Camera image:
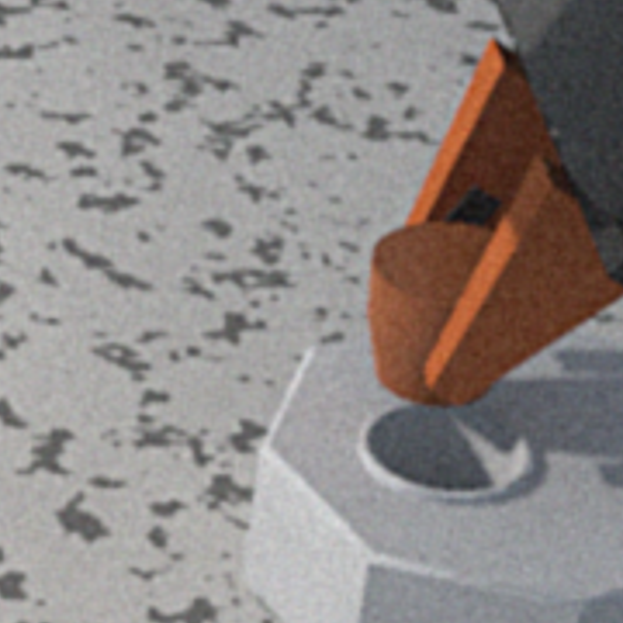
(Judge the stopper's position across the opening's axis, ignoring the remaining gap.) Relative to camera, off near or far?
Far

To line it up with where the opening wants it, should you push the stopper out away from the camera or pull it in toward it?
Pull in

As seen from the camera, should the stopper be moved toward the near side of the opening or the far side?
near

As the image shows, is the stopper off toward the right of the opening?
No
